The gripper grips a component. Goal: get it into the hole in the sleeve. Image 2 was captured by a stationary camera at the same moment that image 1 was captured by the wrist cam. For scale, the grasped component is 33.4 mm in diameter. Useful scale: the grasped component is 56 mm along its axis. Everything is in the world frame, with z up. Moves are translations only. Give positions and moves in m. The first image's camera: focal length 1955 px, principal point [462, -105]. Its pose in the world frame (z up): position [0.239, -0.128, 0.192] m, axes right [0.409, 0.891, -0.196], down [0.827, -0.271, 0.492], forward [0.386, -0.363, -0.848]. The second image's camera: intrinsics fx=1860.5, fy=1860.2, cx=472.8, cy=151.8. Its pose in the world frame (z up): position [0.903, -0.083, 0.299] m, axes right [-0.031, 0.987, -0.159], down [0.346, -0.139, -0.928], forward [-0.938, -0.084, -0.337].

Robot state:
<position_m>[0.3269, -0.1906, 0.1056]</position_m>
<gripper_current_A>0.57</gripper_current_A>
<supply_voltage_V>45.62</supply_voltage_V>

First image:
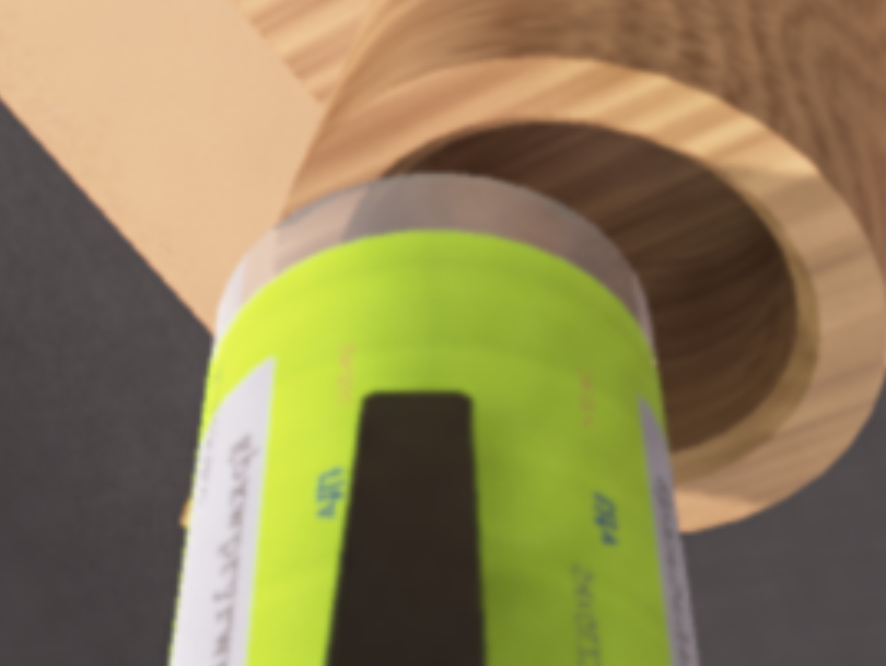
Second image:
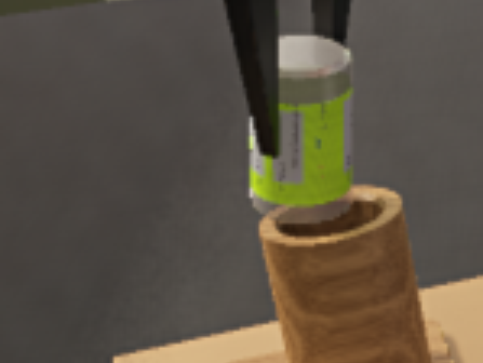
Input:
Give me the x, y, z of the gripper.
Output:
[0.3269, -0.1906, 0.1056]
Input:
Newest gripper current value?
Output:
0.57 A
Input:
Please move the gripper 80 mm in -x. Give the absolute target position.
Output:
[0.2469, -0.1906, 0.1056]
